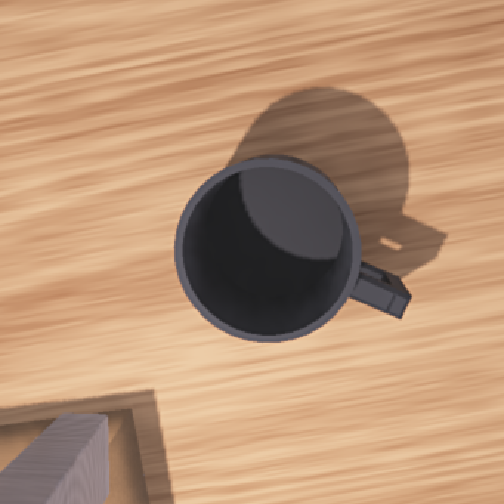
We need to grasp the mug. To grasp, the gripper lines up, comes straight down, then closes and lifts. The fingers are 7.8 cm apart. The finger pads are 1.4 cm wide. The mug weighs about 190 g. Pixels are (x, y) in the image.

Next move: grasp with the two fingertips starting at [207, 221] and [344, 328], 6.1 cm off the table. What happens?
A finger hits the mug on the way in.
